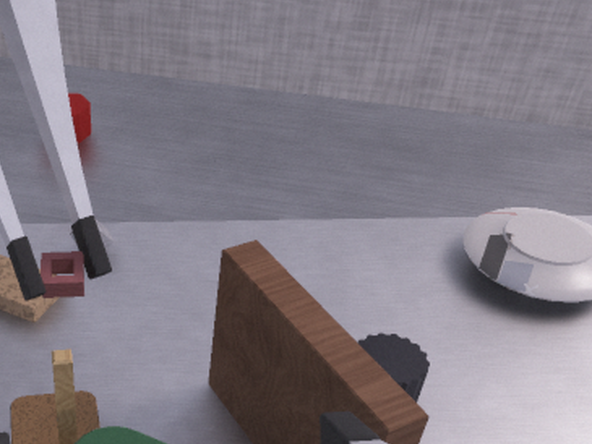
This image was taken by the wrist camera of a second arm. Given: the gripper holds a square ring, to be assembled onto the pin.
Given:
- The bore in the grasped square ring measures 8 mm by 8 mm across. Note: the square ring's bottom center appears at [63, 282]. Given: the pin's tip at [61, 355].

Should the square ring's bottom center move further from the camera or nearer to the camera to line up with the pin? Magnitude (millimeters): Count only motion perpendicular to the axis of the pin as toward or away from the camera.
nearer, 33.4 mm
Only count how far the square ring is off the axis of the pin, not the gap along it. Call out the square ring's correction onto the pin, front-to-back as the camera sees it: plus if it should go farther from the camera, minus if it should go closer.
-33.4 mm
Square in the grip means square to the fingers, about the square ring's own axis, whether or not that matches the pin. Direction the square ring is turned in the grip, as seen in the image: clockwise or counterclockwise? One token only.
clockwise
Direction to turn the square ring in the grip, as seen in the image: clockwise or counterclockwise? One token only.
counterclockwise
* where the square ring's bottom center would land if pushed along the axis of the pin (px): [64, 290]
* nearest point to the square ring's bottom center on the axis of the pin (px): [61, 346]
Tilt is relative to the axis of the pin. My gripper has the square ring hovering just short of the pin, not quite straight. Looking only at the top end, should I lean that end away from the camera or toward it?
Away from the camera.
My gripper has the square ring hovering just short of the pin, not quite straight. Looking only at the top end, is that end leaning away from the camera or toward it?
Toward the camera.
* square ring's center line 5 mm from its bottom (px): [62, 272]
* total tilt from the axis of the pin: 8°
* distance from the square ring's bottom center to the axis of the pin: 33.4 mm
